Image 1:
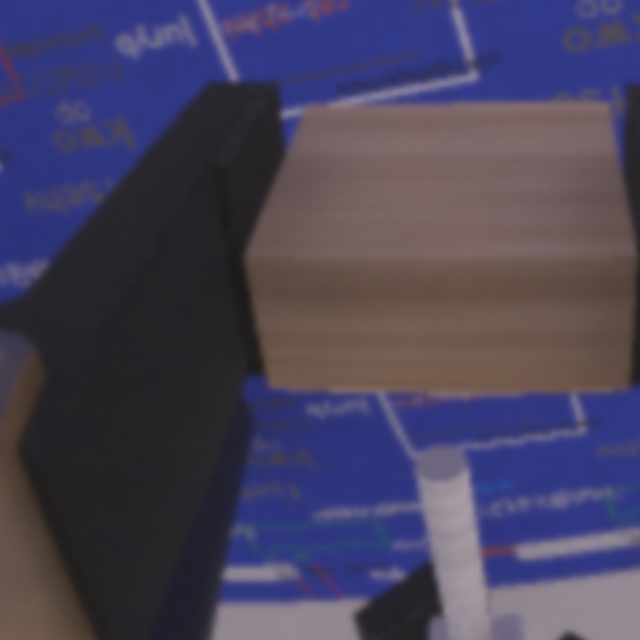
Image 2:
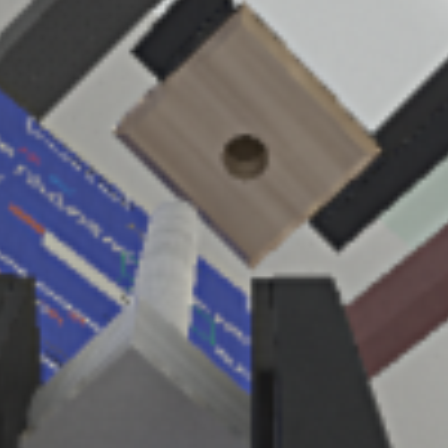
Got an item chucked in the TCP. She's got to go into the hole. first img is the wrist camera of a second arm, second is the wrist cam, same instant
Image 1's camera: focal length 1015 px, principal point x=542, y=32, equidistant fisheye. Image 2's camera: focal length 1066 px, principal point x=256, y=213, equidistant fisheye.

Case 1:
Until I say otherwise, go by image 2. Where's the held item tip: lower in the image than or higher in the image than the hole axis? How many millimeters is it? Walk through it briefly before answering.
Tip at x=175, y=223, hole at x=245, y=157
Gap along the axis ≈ 31.5 mm
Pushed straight in, it lands at x=188, y=167
Its miss has a component of 9.3 px down in the image
Scale that way ≈ 6.26 px/mm
Offset = 9.3 / 6.26 = 1.5 mm
Answer: lower, 1.5 mm
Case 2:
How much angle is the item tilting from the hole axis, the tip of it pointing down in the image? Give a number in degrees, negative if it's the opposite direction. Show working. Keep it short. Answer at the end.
Tip at x=175, y=223
50 mm back along its center line: x=140, y=422
If it were straight, that would be at x=136, y=390
The difference has a component of 32.5 px down in the image
At about 10.69 px/mm, that's 32.5 / 10.69 = 3.0 mm
Its back end leans asin(3.0 / 50) = 3° that way, so its tip points up in the image
Answer: -3
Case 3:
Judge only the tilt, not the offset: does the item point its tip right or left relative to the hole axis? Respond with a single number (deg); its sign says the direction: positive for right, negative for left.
0
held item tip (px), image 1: x=440, y=463
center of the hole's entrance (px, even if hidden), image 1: x=469, y=300
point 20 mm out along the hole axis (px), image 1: x=477, y=440
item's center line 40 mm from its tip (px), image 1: x=470, y=631
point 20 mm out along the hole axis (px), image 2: x=245, y=189
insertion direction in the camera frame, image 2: [-0.01, -0.27, 0.96]
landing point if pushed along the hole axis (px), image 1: x=424, y=258
